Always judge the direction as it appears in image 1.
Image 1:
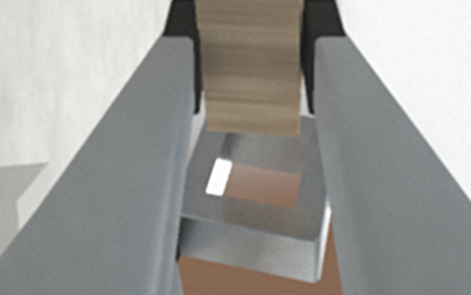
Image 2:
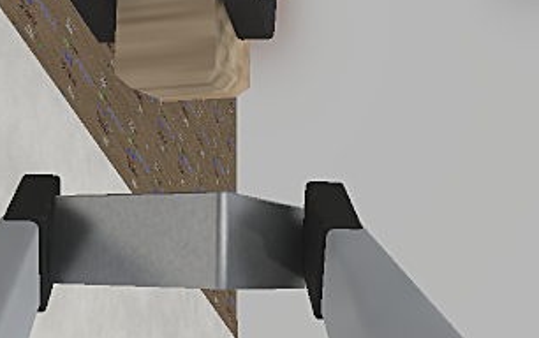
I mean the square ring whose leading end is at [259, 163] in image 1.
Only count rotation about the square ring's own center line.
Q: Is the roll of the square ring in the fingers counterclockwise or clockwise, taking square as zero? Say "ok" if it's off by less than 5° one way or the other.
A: Clockwise
